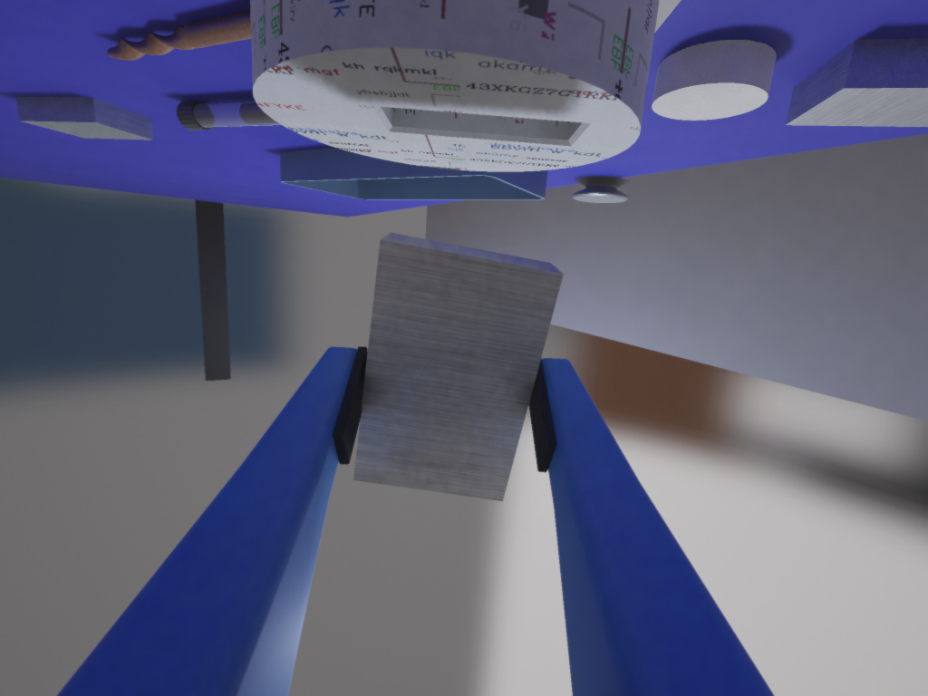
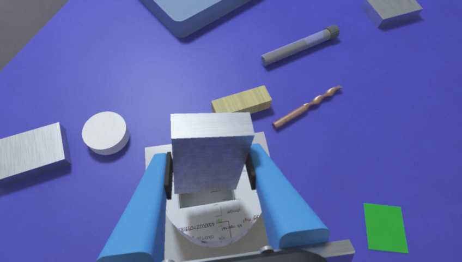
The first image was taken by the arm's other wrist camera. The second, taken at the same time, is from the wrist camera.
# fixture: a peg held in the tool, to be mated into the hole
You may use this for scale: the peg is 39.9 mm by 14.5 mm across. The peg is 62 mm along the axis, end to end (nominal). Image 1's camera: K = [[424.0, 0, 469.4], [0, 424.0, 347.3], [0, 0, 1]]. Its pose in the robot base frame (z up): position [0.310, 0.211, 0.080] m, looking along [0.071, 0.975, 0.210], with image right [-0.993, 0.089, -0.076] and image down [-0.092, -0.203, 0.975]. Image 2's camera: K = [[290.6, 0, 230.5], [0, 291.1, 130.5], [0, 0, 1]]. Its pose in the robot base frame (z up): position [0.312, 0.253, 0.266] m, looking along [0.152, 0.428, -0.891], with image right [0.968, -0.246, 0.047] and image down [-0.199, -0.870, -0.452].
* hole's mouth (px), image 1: (480, 127)
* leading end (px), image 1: (472, 252)
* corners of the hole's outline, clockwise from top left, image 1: (377, 107), (584, 124), (567, 144), (392, 130)
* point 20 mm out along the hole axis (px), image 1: (473, 224)
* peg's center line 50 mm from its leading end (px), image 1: (438, 436)
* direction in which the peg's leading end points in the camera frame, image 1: [0.19, -0.92, -0.35]
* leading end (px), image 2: (204, 181)
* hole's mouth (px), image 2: (206, 193)
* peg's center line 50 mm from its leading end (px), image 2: (210, 138)
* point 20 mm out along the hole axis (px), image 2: (205, 185)
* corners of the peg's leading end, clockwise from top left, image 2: (173, 173), (232, 170), (236, 189), (174, 194)
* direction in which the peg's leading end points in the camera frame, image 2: [-0.13, 0.59, 0.80]
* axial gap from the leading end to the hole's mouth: 26 mm
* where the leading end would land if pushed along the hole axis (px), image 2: (206, 192)
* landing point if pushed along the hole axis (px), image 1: (482, 129)
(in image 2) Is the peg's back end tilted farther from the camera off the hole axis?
yes
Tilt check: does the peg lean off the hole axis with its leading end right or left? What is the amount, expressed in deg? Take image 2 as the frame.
left, 6°
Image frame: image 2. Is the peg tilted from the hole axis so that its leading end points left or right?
left
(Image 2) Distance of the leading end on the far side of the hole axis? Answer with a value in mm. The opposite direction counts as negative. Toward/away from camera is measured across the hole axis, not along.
1
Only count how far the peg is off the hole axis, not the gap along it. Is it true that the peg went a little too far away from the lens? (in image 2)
Yes
